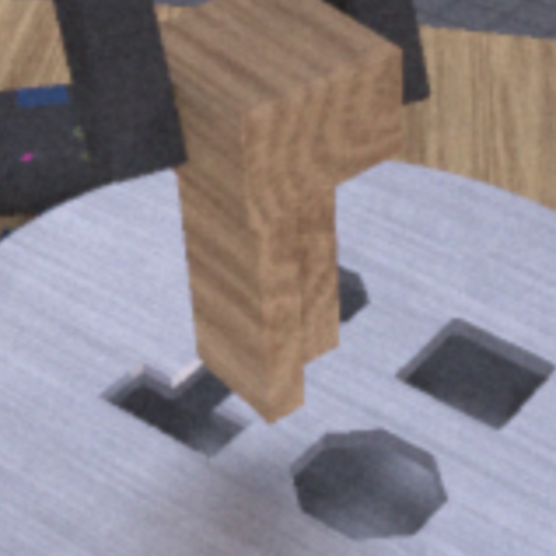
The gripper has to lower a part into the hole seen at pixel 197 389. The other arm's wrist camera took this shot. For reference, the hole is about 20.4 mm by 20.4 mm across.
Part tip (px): (281, 363)
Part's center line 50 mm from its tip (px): (262, 80)
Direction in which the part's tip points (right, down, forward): [0.18, 0.68, 0.71]
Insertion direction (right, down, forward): [0.08, 0.73, 0.68]
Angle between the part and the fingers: 29°
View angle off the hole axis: 48°
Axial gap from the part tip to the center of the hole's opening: 12.3 mm
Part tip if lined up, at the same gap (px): (199, 329)
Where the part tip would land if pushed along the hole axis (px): (276, 423)
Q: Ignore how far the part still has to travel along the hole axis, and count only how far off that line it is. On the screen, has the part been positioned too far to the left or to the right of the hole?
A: It has been positioned too far to the right.
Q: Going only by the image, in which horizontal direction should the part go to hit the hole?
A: Leftward
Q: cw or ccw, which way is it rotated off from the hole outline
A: cw
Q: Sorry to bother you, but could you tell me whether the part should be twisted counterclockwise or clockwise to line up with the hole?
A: Counterclockwise
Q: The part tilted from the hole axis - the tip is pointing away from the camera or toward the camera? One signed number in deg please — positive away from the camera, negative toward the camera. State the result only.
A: 4
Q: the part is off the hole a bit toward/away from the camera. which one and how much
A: toward, 6.9 mm
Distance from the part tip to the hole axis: 14.2 mm
